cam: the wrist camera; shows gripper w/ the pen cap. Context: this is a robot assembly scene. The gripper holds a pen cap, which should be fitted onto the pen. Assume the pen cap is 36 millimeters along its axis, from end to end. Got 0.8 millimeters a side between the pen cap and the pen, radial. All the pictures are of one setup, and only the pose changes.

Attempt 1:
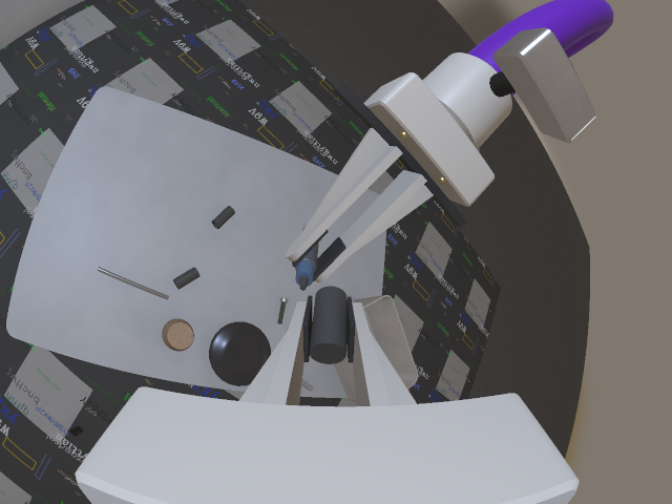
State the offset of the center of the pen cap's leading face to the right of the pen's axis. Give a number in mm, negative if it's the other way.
15.1

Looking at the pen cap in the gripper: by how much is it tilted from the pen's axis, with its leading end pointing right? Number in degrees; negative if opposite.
1

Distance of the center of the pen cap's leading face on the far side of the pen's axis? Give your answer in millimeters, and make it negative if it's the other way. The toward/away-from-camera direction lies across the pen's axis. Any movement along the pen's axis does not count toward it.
-1.5

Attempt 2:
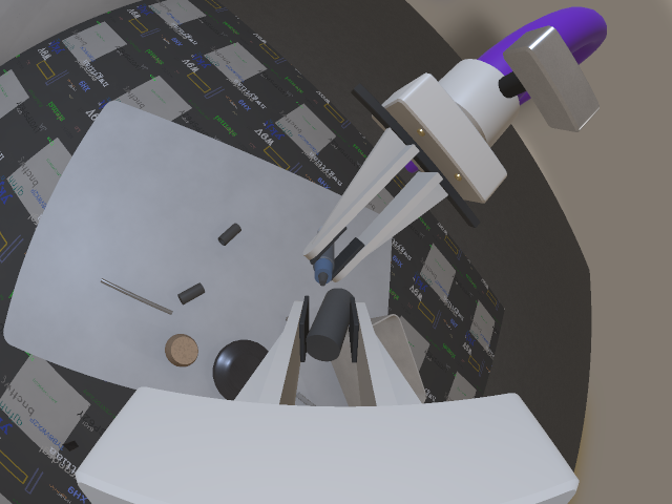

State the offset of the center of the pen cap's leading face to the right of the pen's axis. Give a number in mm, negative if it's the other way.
9.2

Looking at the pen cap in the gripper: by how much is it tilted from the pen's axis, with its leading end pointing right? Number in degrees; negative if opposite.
14

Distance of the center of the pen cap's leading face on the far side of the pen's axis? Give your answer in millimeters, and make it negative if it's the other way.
6.6

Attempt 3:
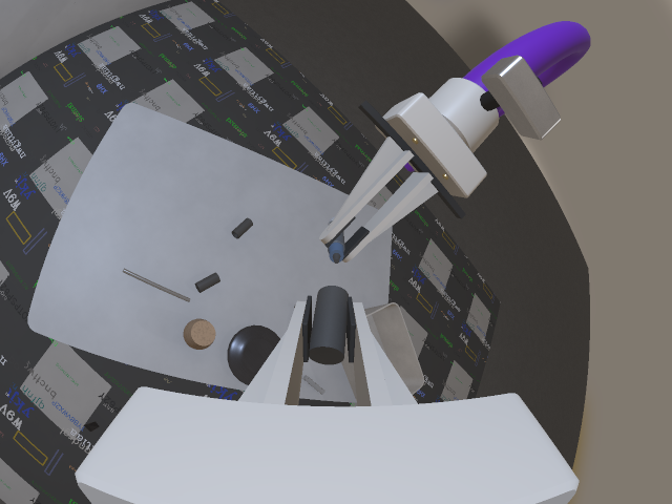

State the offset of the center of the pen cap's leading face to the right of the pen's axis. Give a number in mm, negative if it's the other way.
-2.3

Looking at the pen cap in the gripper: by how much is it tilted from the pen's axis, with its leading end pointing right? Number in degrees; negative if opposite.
5

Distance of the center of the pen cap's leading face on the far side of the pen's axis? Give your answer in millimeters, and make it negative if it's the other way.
-3.6

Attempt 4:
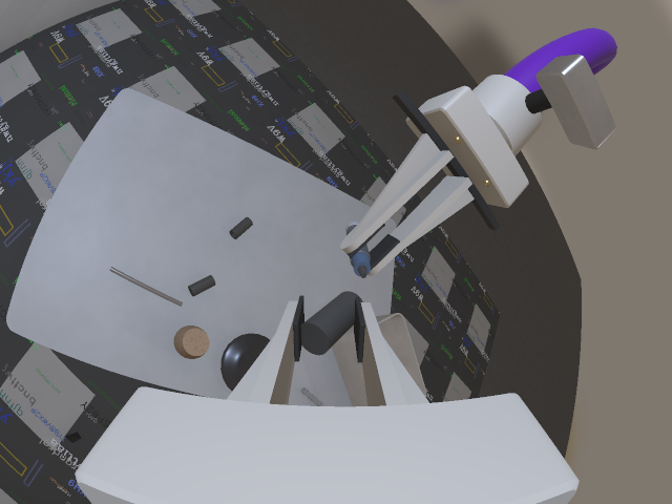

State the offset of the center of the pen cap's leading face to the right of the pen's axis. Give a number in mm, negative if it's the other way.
-9.2

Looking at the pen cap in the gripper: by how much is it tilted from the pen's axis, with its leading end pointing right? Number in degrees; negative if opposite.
29

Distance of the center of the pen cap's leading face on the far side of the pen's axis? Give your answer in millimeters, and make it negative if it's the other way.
6.9

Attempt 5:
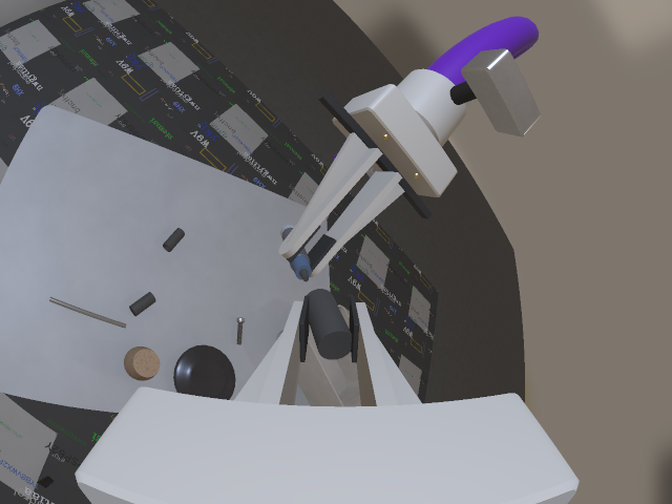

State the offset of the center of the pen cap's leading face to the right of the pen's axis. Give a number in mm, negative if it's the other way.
1.9

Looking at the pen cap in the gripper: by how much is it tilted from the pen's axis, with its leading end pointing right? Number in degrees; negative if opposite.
0

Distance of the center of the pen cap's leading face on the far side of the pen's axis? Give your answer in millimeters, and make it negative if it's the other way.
3.9

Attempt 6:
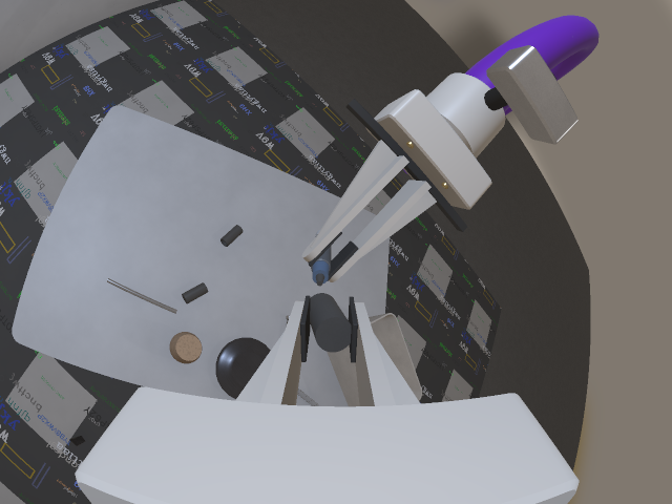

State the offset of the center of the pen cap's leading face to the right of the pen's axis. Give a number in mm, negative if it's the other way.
1.7

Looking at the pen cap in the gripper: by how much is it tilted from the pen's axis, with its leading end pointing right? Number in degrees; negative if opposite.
-10

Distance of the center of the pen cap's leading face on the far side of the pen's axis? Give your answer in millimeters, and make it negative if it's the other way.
2.2
